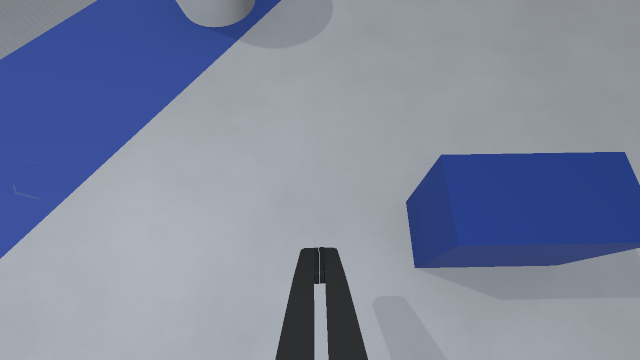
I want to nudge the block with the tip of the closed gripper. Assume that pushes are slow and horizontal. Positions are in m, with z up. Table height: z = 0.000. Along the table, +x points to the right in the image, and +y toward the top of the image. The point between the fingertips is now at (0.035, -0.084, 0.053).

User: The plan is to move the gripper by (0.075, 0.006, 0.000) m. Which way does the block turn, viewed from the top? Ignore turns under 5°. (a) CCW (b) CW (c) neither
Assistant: a

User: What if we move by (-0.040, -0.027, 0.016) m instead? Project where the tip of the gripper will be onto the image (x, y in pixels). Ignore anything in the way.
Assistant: (193, 329)
